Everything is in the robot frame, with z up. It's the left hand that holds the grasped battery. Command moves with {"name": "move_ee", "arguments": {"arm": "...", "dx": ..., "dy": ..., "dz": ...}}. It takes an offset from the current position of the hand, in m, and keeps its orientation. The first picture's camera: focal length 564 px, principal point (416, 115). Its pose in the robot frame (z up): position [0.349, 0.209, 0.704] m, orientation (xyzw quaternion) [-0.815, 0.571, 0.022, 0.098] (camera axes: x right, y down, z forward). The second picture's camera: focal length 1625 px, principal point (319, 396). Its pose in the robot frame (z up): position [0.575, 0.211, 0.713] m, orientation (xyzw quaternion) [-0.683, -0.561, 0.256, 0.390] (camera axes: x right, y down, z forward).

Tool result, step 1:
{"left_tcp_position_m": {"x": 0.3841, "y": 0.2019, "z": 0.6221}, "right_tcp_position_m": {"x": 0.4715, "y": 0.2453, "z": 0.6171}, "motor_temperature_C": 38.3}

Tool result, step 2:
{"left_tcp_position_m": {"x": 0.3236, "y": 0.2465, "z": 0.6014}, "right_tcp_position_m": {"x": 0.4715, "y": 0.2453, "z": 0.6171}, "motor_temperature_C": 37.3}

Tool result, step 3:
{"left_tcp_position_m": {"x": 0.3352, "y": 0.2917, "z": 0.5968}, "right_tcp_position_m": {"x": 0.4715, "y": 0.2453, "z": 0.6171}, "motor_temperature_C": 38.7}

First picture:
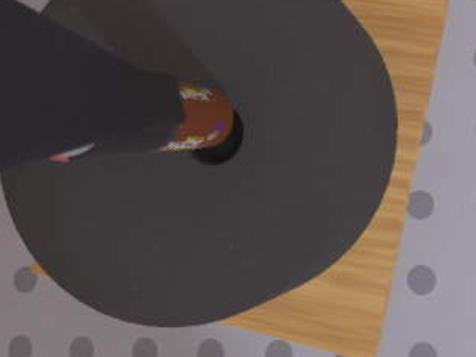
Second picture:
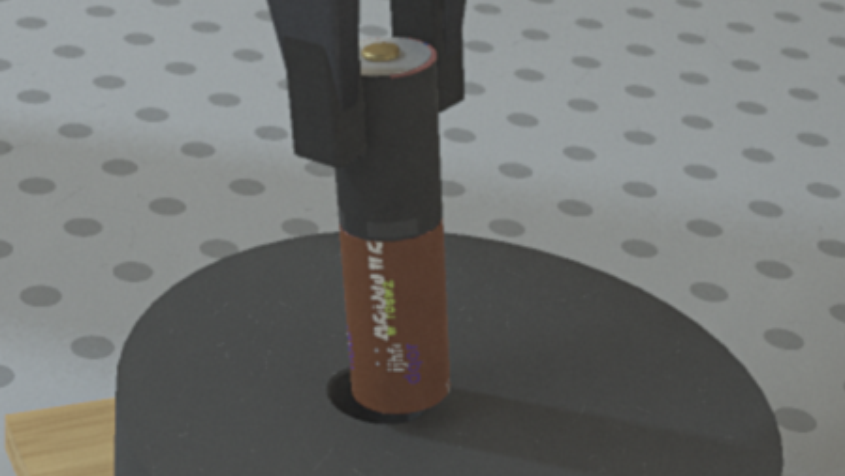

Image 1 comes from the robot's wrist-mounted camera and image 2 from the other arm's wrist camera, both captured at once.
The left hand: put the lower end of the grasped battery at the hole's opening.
{"name": "move_ee", "arguments": {"arm": "left", "dx": -0.0039, "dy": -0.0029, "dz": -0.0037}}
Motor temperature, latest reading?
38.7 C
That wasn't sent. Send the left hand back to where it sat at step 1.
{"name": "move_ee", "arguments": {"arm": "left", "dx": 0.0489, "dy": -0.0898, "dz": 0.0253}}
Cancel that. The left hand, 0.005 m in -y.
{"name": "move_ee", "arguments": {"arm": "left", "dx": 0.0000, "dy": -0.0050, "dz": 0.0000}}
